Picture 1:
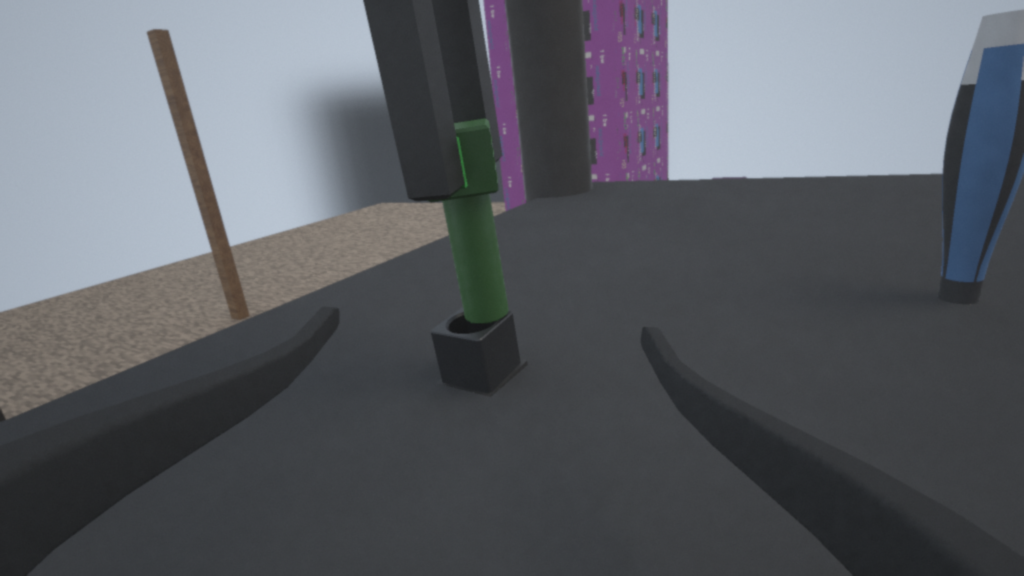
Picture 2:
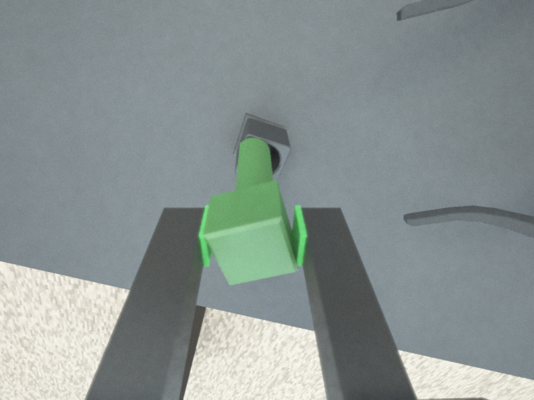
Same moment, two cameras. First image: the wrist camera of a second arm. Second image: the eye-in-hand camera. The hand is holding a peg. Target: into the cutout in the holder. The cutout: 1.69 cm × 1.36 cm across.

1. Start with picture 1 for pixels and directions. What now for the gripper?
Roll the peg 34.2 degrees clockwise, as seen from its tail end. Move the peg 5.6 mm left and 2.3 mm towards the camera. Then push it straight in.
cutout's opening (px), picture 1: x=471, y=321
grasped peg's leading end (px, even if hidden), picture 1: x=487, y=314
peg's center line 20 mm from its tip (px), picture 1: x=477, y=261
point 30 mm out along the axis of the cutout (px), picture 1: x=455, y=238
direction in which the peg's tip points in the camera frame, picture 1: [0.14, 0.91, 0.39]
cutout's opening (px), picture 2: x=262, y=161
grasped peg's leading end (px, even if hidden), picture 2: x=253, y=153
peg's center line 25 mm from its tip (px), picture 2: x=253, y=182
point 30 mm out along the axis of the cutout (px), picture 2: x=264, y=198
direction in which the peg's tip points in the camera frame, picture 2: [-0.03, -0.57, 0.82]
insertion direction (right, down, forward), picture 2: [-0.03, -0.58, 0.82]
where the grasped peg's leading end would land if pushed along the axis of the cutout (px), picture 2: x=253, y=152
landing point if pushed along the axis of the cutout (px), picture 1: x=487, y=315
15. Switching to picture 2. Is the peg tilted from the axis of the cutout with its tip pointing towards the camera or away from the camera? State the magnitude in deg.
0.2 degrees away
